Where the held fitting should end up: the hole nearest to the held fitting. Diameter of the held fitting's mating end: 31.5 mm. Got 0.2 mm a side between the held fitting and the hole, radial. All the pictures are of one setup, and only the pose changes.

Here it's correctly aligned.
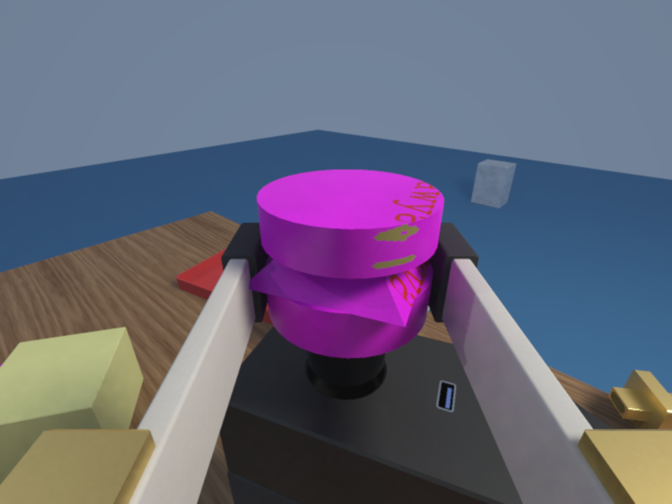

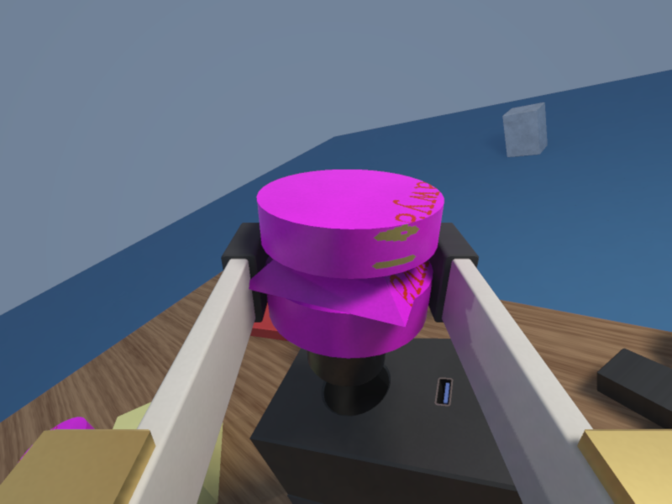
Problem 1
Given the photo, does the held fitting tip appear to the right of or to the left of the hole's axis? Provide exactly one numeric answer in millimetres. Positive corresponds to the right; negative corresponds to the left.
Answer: 1
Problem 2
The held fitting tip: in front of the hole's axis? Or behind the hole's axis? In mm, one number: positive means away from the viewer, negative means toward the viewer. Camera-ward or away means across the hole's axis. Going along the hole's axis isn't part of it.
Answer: -10
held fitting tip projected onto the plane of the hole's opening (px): (363, 399)
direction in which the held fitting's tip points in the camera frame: [0.00, 0.89, 0.46]

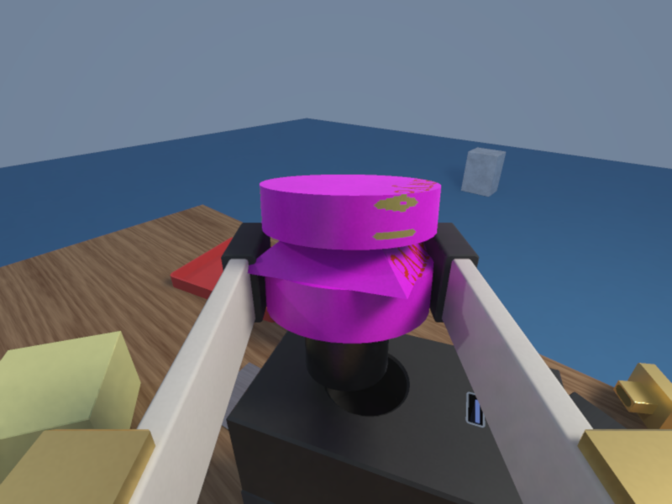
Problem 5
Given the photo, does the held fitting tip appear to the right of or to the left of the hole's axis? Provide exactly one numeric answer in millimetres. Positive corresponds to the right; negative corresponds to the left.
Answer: -8
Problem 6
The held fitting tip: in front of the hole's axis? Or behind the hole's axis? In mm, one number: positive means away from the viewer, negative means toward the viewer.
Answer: 1
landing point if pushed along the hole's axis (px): (345, 375)
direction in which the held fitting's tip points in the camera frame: [0.00, 0.96, 0.29]

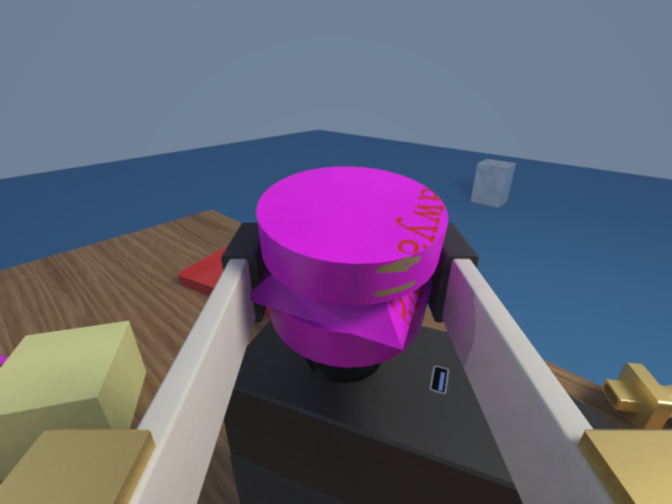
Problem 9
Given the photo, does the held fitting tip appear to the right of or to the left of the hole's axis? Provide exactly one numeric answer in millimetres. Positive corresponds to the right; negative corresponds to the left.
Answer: 0
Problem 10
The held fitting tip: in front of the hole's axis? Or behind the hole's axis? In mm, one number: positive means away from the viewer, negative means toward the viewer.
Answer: 0
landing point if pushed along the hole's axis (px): (343, 352)
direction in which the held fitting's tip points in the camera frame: [-0.02, 0.80, 0.60]

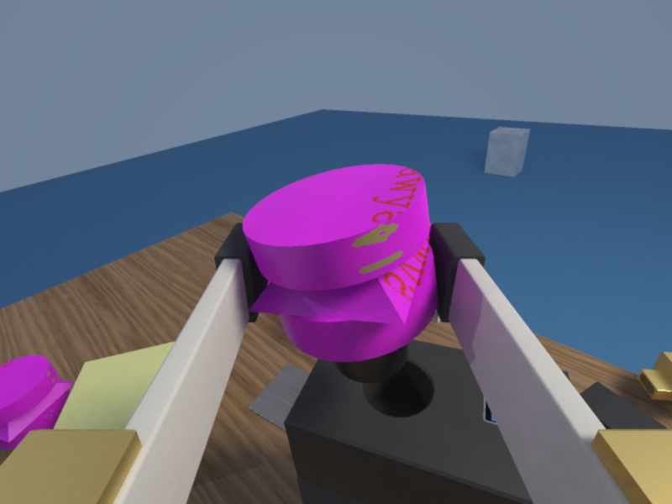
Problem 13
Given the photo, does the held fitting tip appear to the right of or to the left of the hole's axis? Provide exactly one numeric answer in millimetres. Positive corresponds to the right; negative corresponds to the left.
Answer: -11
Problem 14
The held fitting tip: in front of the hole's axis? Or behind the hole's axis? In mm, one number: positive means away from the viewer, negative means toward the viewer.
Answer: -6
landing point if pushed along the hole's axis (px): (373, 394)
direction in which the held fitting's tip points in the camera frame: [0.24, 0.84, 0.48]
